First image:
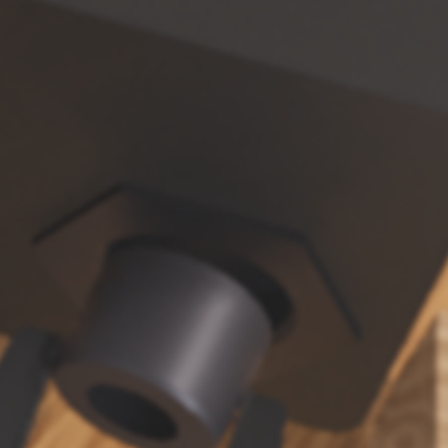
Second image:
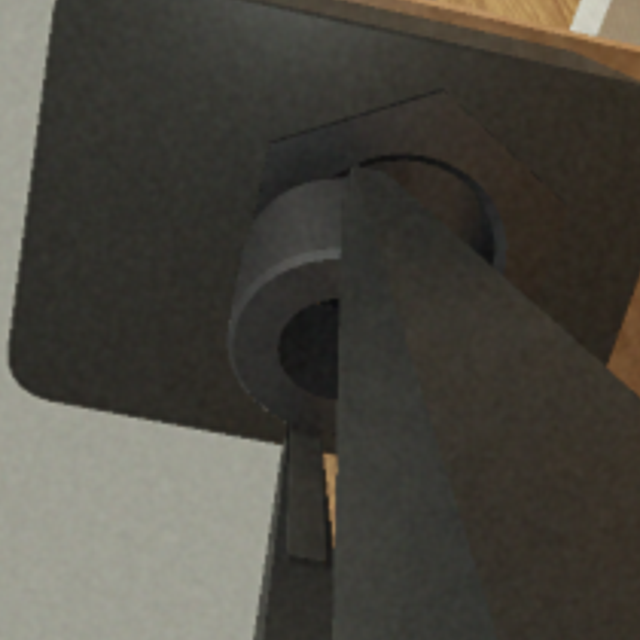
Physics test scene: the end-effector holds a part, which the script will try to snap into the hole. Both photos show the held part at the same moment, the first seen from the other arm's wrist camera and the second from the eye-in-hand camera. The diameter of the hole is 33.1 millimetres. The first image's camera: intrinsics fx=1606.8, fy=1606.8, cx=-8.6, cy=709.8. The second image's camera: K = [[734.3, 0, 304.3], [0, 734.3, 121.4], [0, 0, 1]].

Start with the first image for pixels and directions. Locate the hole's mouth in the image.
x=193, y=295
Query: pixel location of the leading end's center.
x=185, y=305
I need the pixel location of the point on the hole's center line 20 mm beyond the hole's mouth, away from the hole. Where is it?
x=158, y=399
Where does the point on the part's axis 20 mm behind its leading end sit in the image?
x=134, y=409
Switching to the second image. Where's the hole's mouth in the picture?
x=399, y=256
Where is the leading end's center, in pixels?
x=337, y=264
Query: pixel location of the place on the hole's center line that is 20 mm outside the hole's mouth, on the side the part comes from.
x=416, y=316
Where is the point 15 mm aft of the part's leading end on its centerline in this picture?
x=338, y=323
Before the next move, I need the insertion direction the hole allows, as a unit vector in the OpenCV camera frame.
[0.00, -0.25, 0.97]
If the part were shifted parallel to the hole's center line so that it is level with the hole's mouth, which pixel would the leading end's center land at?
x=335, y=243
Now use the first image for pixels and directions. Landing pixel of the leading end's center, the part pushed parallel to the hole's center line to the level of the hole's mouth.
x=199, y=263
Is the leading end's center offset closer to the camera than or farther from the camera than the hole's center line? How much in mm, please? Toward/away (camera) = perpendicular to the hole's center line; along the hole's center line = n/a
Closer, 11.1 mm
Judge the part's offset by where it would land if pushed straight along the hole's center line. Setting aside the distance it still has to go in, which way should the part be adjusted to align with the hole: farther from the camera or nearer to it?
Farther
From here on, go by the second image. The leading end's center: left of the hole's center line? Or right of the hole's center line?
Left
